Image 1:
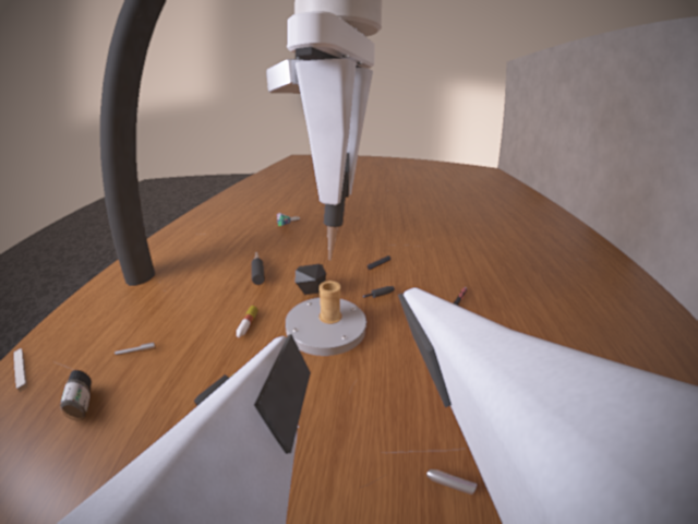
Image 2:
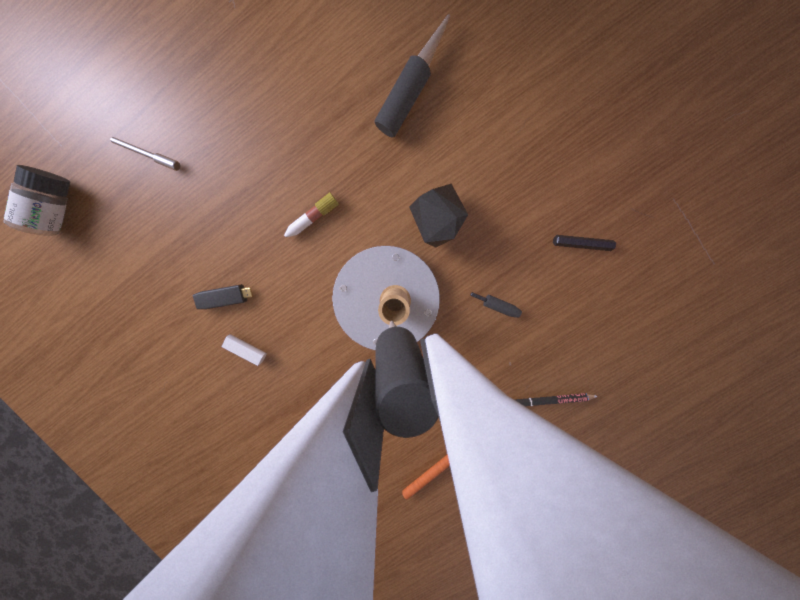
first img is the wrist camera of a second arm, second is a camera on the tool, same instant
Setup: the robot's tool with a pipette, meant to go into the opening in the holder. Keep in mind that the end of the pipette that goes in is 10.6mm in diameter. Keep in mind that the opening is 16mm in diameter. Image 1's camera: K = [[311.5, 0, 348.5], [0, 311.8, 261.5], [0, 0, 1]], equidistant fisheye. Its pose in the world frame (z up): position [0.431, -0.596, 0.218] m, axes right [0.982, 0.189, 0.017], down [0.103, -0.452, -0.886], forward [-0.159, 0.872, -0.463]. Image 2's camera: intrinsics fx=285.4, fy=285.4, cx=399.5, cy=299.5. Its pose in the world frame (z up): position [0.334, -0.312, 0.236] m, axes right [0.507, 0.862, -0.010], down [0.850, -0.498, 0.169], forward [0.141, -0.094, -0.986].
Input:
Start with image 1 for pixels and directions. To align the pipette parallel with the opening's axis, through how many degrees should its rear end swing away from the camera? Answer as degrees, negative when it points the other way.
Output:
-2

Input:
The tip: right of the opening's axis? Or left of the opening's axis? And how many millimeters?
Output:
right, 0.4 mm

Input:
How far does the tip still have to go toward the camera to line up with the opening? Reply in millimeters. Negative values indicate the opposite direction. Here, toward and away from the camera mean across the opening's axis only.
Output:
-0.6

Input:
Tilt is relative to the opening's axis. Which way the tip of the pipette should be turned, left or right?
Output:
It should be turned to the right.
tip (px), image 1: (330, 260)
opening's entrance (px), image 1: (330, 286)
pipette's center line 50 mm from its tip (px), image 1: (334, 209)
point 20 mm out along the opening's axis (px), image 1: (329, 269)
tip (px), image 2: (391, 322)
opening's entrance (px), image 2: (393, 310)
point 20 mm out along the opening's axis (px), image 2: (392, 317)
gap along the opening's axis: 30.5 mm
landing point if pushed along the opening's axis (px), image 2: (393, 311)
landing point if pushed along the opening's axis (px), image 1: (330, 286)

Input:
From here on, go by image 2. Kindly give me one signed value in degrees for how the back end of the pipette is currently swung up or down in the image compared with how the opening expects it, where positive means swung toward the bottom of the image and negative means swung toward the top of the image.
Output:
+2°

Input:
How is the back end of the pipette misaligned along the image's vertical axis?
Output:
Tilted down
